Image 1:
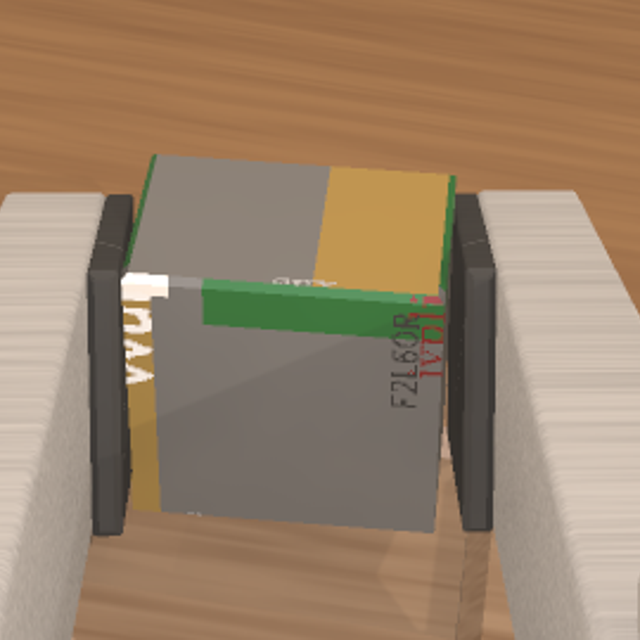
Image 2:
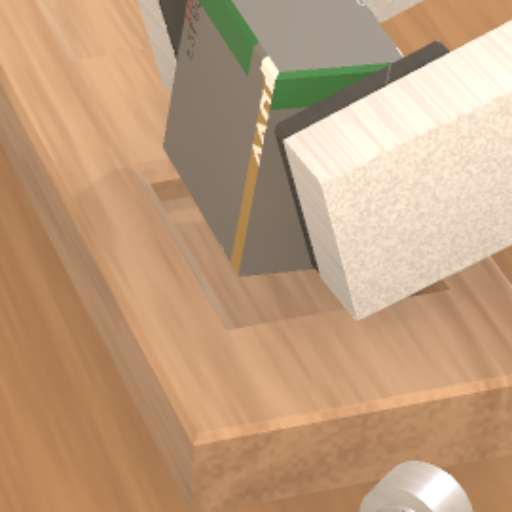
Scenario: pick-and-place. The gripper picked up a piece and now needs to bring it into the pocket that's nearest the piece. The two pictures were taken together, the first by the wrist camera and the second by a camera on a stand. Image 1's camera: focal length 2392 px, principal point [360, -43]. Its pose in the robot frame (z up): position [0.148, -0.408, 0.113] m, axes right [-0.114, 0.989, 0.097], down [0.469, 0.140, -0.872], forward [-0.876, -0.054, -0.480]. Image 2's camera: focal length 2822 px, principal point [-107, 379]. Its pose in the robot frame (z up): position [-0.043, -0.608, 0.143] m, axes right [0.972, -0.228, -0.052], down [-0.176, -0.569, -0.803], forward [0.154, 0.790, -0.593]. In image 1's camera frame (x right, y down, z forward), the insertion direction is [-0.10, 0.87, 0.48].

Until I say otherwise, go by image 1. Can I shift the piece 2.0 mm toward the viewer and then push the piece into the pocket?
Not yet. Tilt the piece's upper end 4° to the right and 6° away from the viewer, pivoting on its bottom. Then make that move, and push it straight in.
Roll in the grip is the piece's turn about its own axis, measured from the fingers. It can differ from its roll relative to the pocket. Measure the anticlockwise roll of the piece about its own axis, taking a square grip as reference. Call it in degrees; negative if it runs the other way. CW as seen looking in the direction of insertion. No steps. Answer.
-7
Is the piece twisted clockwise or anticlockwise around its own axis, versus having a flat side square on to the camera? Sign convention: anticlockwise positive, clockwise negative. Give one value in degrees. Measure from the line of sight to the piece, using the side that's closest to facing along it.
-7
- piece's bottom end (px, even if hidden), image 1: [293, 457]
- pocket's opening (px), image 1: [285, 501]
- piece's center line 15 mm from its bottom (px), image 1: [292, 284]
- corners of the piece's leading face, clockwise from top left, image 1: [167, 386], [438, 407], [427, 532], [140, 509]
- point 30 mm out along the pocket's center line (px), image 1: [327, 109]
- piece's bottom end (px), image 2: [262, 207]
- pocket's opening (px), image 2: [283, 224]
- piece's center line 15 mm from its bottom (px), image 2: [291, 59]
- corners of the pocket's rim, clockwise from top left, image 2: [150, 169], [326, 139], [427, 283], [236, 317]
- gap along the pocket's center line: 2.1 mm
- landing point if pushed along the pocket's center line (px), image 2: [261, 227]
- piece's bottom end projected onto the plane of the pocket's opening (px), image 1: [290, 481]
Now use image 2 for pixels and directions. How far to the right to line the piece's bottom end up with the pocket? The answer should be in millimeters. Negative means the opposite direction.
1.9
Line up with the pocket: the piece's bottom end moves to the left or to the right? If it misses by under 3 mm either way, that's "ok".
ok
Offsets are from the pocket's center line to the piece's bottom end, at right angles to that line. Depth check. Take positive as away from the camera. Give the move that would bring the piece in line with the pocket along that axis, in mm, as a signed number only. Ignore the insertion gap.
+0.6
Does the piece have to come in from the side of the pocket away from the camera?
No
